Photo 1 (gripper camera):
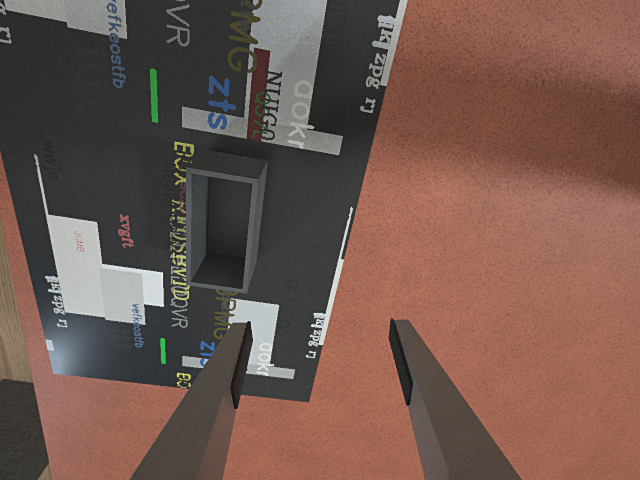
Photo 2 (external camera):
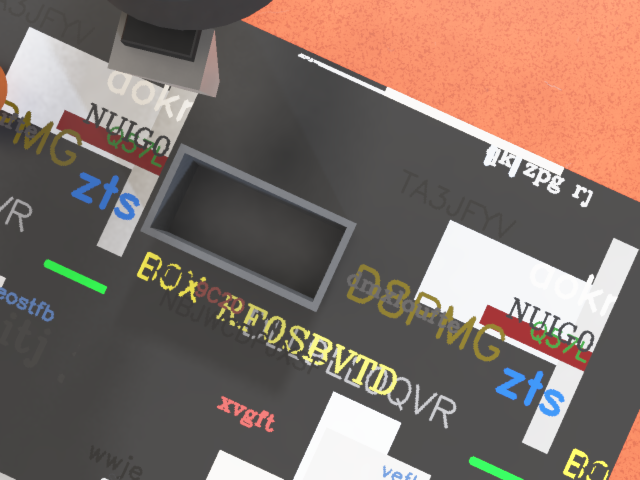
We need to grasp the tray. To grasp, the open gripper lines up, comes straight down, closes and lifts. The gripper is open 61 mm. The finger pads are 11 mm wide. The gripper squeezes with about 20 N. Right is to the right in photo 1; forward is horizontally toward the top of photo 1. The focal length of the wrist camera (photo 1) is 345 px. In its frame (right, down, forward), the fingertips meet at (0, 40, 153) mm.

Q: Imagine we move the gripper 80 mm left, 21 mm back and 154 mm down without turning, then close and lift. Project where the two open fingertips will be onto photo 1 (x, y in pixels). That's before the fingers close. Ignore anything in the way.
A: (190, 227) and (261, 225)

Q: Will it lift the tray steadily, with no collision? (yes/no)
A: yes

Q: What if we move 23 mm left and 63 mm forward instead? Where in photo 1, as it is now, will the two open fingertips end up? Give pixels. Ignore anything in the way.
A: (171, 195) and (341, 192)

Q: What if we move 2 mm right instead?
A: (256, 330) and (393, 328)

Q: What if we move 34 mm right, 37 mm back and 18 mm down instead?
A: (325, 360) and (438, 358)

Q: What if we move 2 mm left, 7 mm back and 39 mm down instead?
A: (261, 291) and (371, 289)

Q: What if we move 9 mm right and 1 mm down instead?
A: (272, 329) and (409, 326)

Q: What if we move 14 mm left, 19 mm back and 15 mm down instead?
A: (233, 340) and (353, 338)

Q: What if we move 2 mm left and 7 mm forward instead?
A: (245, 318) and (385, 316)
